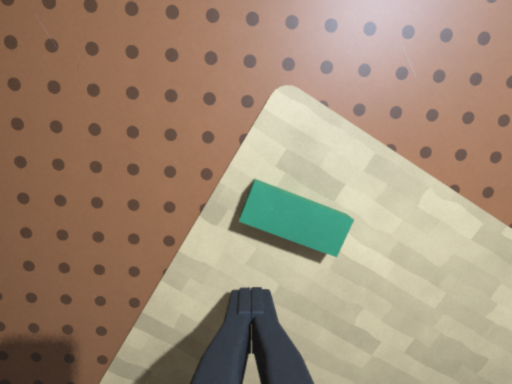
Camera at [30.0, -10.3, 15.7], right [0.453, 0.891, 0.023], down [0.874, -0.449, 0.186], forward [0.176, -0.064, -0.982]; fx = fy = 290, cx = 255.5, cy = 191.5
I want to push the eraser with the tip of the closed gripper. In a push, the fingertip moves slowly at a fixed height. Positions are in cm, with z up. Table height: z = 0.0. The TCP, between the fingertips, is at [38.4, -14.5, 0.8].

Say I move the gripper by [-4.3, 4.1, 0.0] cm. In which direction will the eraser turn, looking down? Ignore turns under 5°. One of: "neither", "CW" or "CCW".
CW
